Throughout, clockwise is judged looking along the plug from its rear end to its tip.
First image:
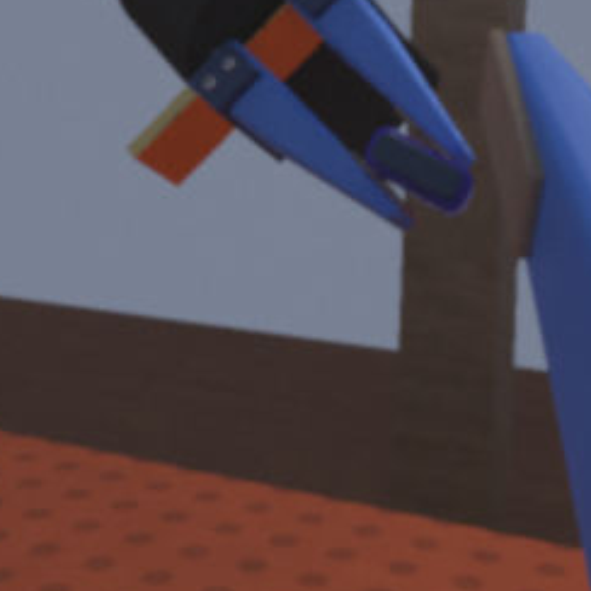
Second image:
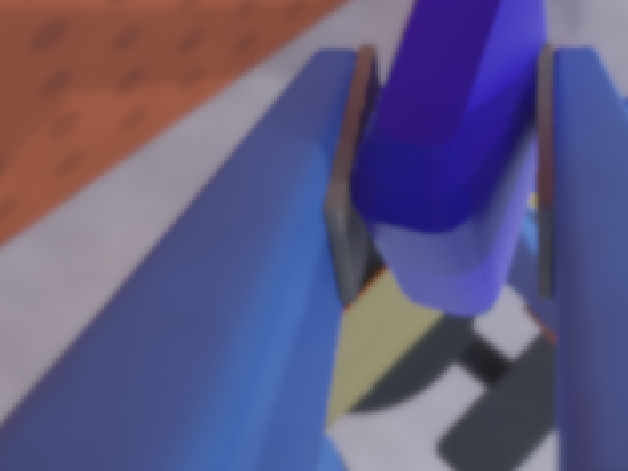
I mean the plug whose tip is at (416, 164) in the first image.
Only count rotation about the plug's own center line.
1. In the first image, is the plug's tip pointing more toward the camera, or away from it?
Toward
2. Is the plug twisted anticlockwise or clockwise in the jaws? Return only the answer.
Clockwise
